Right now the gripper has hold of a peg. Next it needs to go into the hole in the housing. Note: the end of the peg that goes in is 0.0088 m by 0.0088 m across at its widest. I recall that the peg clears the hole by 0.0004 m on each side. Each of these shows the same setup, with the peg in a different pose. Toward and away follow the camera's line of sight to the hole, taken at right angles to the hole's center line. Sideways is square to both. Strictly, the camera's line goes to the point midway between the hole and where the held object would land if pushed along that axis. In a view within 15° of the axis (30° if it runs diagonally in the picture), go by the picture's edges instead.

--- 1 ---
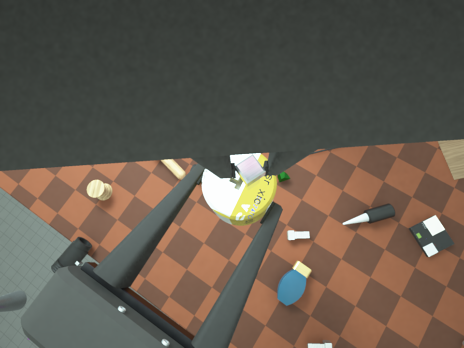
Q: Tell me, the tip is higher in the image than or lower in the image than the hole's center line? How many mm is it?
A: Lower, 6.3 mm
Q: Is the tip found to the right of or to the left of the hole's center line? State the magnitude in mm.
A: Right, 10.0 mm
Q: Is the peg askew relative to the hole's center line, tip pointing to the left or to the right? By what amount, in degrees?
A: 0°
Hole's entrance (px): [235, 181]
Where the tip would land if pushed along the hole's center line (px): [249, 190]
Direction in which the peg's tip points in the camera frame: [0.05, 0.27, 0.96]
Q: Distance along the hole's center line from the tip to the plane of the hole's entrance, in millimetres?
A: Hard to tell from nearly end-on: about 17 to 39 mm. A side view would settle it.

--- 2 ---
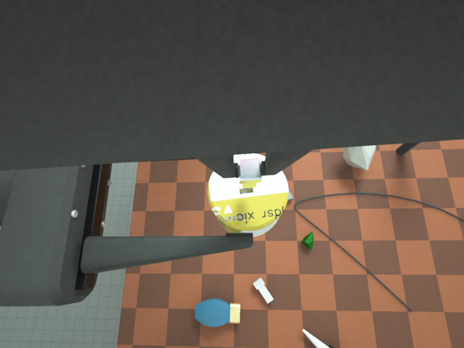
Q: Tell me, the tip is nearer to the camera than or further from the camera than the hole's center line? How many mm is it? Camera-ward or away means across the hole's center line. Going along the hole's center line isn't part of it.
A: Further, 0.4 mm
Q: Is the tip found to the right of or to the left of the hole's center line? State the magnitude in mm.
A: Right, 1.9 mm
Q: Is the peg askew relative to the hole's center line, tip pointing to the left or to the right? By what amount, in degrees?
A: Left, 1°
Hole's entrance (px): [245, 186]
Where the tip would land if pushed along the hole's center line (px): [248, 186]
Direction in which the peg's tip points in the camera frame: [0.04, 0.25, 0.97]
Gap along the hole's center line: 11.6 mm

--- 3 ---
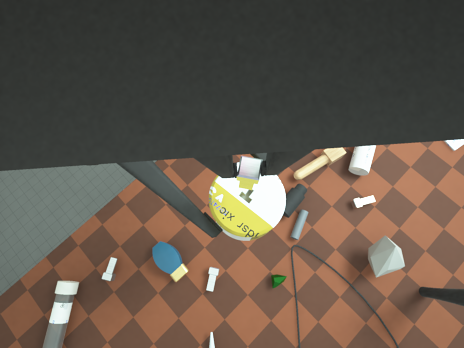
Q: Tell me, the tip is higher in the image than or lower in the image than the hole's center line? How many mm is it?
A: Higher, 2.8 mm
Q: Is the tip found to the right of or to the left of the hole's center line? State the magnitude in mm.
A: Left, 1.6 mm
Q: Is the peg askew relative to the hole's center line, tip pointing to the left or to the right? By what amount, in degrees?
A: Left, 2°
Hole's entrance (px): [247, 194]
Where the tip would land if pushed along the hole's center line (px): [245, 190]
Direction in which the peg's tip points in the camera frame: [-0.02, 0.31, 0.95]
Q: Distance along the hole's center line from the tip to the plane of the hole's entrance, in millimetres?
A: Hard to tell from nearly end-on: about 15 to 37 mm. A side view would settle it.

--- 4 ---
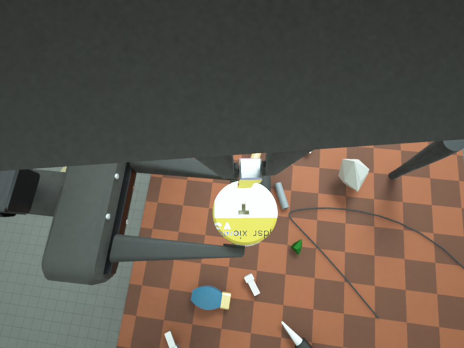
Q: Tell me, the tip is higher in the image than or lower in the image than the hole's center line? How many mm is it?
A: Higher, 8.1 mm
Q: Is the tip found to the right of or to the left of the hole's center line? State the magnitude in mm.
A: Right, 0.3 mm
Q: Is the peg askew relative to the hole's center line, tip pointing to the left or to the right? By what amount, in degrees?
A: Left, 7°
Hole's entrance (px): [243, 209]
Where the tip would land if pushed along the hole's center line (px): [243, 199]
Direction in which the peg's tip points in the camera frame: [-0.09, 0.27, 0.96]
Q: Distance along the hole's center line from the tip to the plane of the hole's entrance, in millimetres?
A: Hard to tell from nearly end-on: about 56 to 82 mm. A side view would settle it.

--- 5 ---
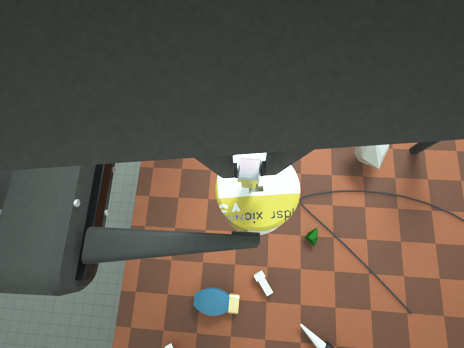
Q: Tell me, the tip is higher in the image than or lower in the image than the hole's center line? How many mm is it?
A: Higher, 1.5 mm
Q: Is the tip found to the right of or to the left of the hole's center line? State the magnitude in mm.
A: Left, 4.4 mm
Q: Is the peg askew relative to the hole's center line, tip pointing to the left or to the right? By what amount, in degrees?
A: Right, 1°
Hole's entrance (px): [255, 184]
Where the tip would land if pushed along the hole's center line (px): [248, 182]
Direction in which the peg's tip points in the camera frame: [0.05, 0.26, 0.96]
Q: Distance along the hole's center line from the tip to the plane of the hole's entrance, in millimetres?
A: Hard to tell from nearly end-on: about 0 to 16 mm. A side view would settle it.

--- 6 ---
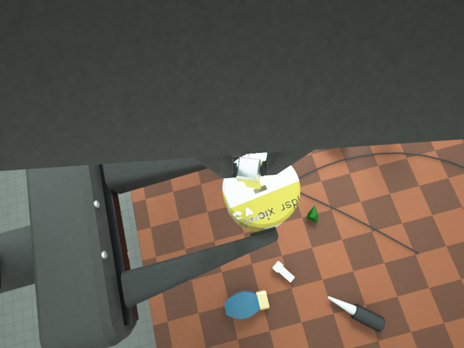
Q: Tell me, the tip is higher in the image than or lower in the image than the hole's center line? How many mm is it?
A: Lower, 1.8 mm
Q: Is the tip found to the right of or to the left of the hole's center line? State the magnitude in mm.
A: Left, 3.7 mm
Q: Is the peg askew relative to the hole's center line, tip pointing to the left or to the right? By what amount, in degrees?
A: Right, 9°
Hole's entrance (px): [258, 185]
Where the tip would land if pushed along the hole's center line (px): [253, 188]
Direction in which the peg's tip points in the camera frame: [0.19, 0.28, 0.94]
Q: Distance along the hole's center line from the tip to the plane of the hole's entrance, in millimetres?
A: Hard to tell from nearly end-on: about 13 to 34 mm. A side view would settle it.

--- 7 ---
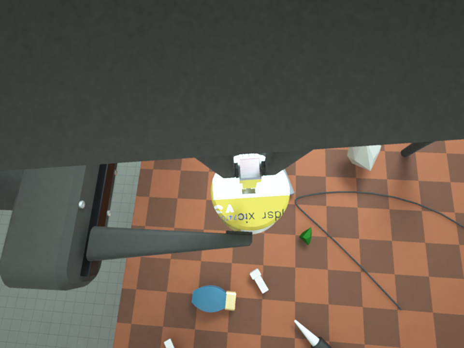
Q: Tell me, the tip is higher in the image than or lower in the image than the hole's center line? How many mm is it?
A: 0.0 mm
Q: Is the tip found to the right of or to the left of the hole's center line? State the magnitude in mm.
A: 0.0 mm
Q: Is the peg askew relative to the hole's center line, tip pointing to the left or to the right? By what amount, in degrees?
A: 0°
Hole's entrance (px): [248, 187]
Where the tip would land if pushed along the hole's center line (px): [248, 187]
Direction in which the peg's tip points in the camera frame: [0.04, 0.27, 0.96]
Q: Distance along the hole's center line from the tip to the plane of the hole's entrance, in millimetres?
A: Hard to tell from nearly end-on: about 10 to 31 mm. A side view would settle it.

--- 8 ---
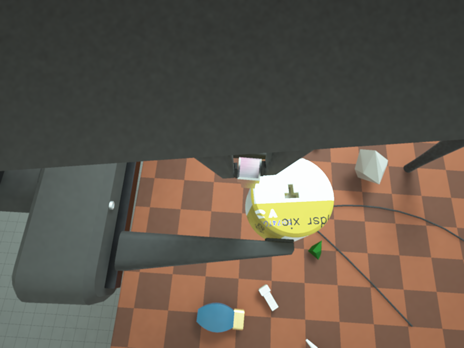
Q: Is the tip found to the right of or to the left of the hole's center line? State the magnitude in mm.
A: Left, 26.7 mm
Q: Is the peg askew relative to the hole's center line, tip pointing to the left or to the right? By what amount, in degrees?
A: Right, 2°
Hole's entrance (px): [291, 191]
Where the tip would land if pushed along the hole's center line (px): [247, 183]
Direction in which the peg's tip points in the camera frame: [0.04, 0.27, 0.96]
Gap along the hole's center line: 4.3 mm
